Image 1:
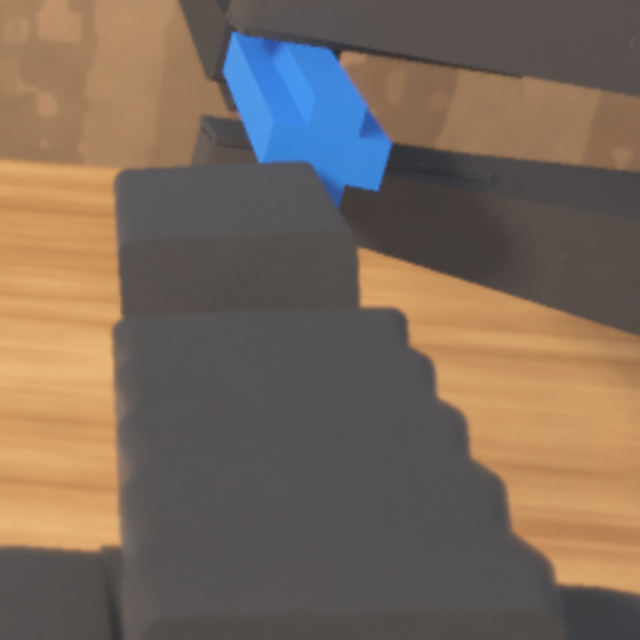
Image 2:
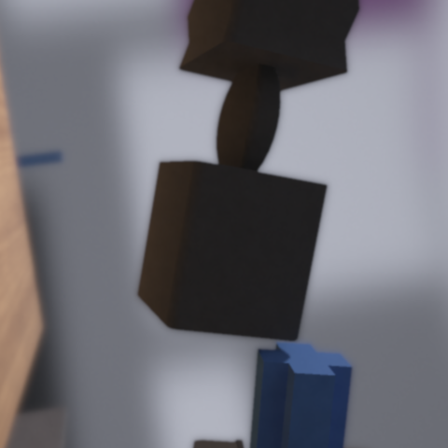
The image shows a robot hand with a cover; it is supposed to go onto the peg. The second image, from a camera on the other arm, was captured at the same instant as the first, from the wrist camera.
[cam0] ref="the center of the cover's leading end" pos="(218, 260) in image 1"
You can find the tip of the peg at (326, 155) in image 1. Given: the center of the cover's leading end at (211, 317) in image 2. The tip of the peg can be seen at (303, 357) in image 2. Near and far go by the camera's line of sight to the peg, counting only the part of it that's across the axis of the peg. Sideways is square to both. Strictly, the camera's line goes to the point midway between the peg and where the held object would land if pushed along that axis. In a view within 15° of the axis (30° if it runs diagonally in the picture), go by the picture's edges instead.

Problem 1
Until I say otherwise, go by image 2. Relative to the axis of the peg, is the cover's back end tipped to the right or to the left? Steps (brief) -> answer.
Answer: Leading end at (211, 317)
30 mm back along its center line: (245, 127)
If it were straight, that would be at (224, 123)
The difference has a component of 19.6 px to the right
At about 6.64 px/mm, that's 19.6 / 6.64 = 3.0 mm
Its back end leans asin(3.0 / 30) = 6° that way, so its leading end points to the left
So: Right
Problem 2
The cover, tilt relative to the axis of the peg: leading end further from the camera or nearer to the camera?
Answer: Nearer
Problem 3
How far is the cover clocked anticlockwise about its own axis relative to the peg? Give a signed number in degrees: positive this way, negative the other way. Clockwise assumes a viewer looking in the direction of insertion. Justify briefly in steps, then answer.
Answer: Across its leading end, its midline runs from (149, 310) to (269, 323)
Matched to the peg, that would run from (147, 306) to (275, 327)
So it's rolled about 15° anticlockwise
So: 15
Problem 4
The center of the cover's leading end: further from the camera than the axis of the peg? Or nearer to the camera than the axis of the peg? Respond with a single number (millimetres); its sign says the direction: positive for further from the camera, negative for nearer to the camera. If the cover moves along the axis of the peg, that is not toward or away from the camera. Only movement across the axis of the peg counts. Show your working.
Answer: Image 2: leading end at (211, 317), peg at (303, 357)
Image 1: leading end at (218, 260), peg at (326, 155)
Let g be the gap along the axis, d the offset away from image 2's camera, and s the offset to the right in image 2
s ≈ -13.9 mm
In image 2 it looks 4.0 mm out along the axis: 0.94 g + 0.33 d + 0.03 s = 4.0
In image 1 it looks 4.9 mm out along the axis: 0.42 g - 0.7 d - 0.58 s = 4.9
Solving: g = 2.6 mm, d = 6.1 mm
So: 6.1
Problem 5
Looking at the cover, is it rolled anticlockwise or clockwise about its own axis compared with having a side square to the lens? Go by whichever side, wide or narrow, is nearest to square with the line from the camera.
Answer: Anticlockwise
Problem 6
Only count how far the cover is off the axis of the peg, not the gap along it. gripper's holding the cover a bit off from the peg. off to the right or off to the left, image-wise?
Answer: to the left
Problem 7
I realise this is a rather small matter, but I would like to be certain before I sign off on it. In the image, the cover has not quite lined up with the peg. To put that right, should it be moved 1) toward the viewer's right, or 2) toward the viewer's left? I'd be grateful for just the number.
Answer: 1
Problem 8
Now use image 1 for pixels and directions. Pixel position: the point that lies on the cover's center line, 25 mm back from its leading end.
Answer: (244, 357)
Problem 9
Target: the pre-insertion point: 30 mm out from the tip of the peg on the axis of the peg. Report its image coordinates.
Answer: (398, 294)
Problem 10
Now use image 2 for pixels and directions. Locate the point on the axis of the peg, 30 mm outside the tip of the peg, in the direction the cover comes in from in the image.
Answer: (323, 143)
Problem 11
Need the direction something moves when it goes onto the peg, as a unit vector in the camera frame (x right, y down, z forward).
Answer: [-0.05, 0.99, 0.14]
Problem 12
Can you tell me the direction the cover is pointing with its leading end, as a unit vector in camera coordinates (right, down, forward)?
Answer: [-0.16, 0.98, 0.08]
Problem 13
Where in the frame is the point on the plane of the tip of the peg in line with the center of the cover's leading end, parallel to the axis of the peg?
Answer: (210, 332)
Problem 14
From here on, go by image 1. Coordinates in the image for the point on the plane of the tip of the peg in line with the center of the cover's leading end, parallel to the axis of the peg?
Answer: (215, 249)
